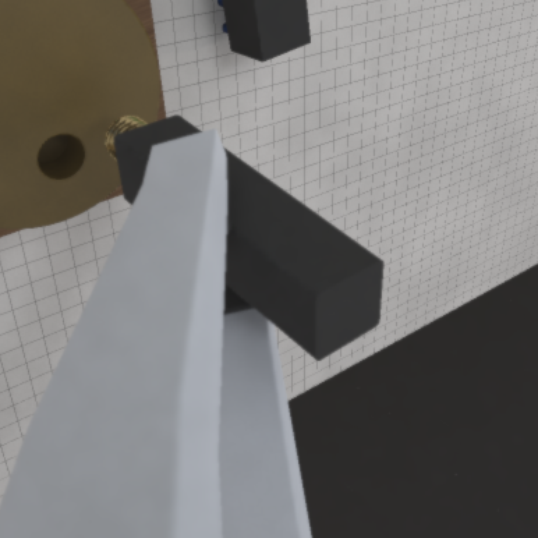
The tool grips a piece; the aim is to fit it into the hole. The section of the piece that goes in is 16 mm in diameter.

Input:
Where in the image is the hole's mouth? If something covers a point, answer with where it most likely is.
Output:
(62, 157)
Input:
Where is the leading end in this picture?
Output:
(125, 137)
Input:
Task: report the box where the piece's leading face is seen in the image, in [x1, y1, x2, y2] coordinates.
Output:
[105, 116, 145, 157]
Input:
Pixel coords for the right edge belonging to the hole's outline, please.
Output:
(85, 153)
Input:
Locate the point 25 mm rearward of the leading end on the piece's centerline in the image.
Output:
(161, 164)
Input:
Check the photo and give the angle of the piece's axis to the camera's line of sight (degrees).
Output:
32.7°
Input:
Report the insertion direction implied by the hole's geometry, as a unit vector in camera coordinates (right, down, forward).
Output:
[-0.51, -0.34, 0.79]
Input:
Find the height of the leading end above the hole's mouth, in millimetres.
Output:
19.2 mm
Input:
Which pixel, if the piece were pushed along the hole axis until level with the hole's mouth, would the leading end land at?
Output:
(103, 120)
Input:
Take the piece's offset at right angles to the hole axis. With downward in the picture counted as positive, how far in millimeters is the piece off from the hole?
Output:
-10.8 mm
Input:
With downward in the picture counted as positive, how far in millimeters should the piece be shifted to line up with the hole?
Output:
+10.8 mm
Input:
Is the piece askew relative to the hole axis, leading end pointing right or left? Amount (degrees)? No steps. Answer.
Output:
left, 1.6°
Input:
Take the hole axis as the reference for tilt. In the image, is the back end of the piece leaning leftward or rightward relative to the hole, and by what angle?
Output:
Rightward, 1.6°
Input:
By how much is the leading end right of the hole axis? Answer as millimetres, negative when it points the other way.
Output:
16.4
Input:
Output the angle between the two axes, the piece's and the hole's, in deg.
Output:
2.9°
